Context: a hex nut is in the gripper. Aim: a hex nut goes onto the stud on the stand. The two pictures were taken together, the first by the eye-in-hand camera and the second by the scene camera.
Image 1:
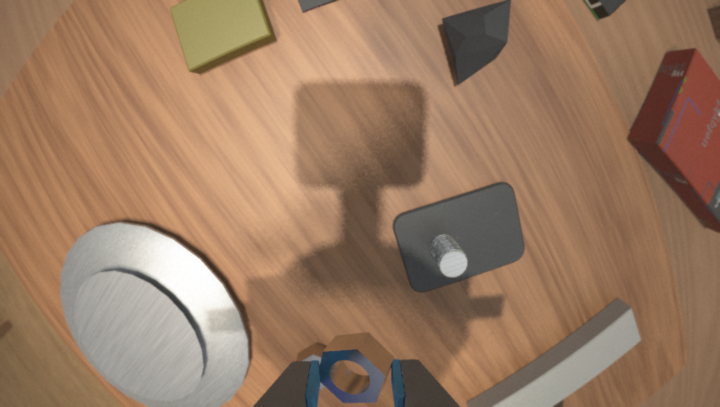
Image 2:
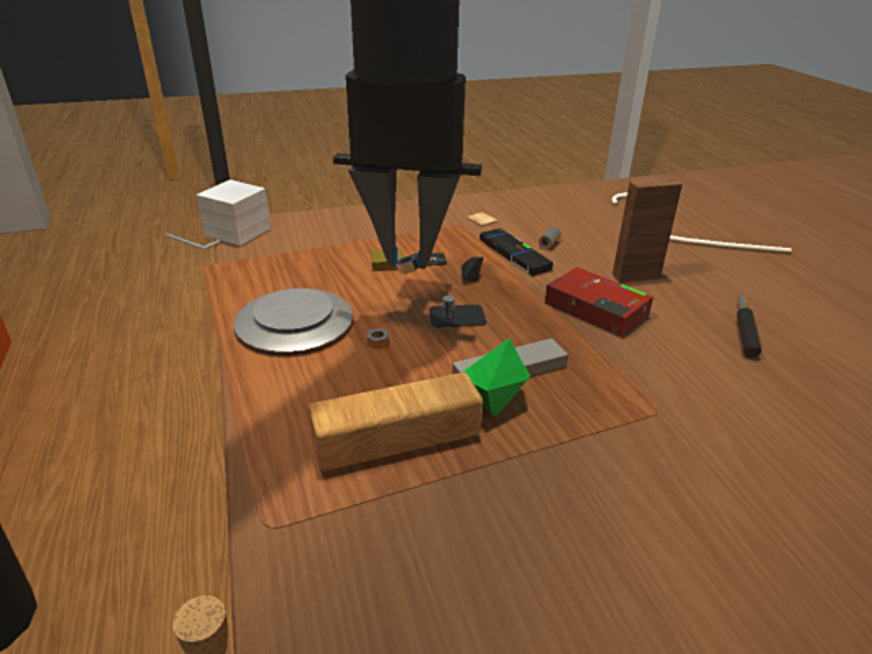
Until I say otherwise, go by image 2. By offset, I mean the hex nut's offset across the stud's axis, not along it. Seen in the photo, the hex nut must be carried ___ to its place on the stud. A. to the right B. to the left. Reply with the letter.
A

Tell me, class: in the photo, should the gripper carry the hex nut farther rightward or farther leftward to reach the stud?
It should carry it farther rightward.

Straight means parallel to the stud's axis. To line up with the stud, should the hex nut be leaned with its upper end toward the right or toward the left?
Its upper end should be leaned toward the right.

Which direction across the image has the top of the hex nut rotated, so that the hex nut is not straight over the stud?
Left

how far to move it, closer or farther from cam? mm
farther, 6.9 mm

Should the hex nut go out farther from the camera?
Yes

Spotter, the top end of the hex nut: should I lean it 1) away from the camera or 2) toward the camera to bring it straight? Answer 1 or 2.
2
